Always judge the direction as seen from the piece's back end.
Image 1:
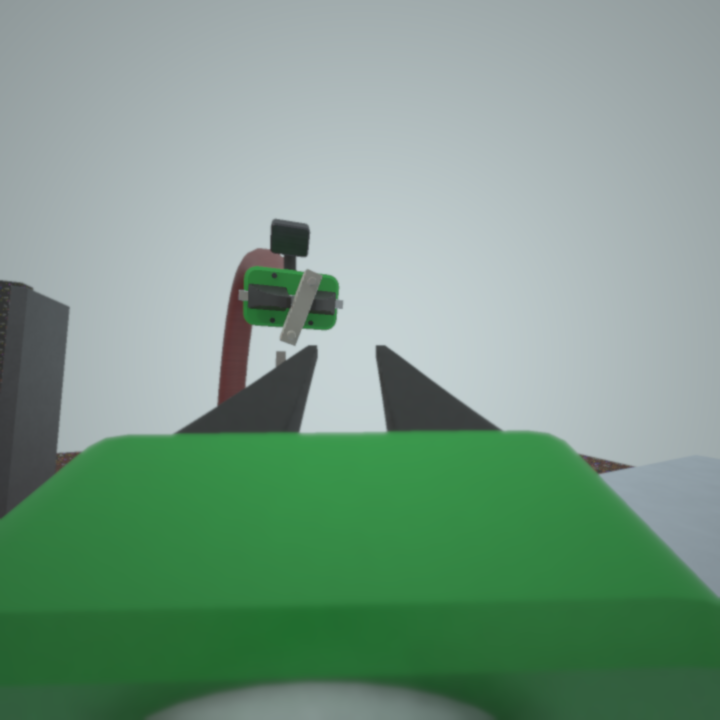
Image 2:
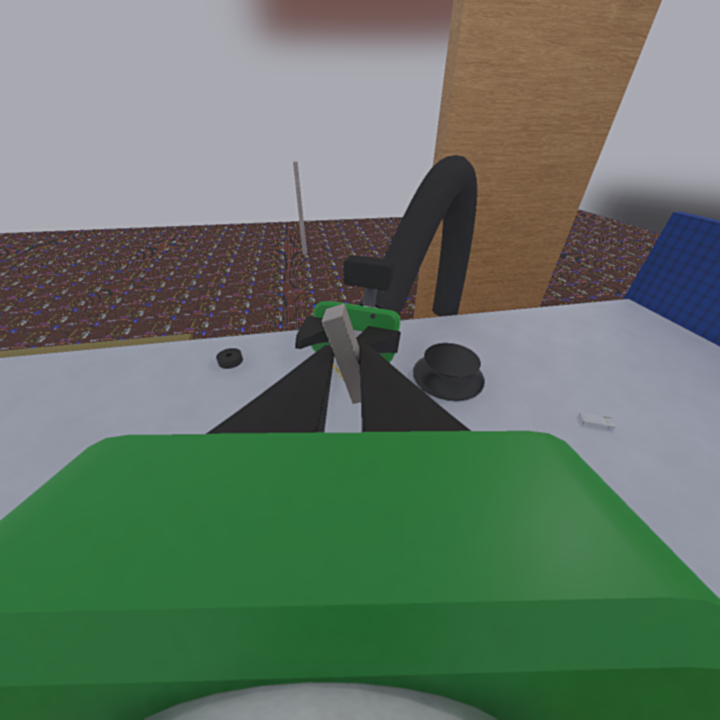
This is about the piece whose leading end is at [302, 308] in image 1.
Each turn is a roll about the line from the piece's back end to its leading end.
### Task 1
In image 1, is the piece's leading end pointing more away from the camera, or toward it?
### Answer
Toward

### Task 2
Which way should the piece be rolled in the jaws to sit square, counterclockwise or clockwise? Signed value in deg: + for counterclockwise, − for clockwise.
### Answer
-17
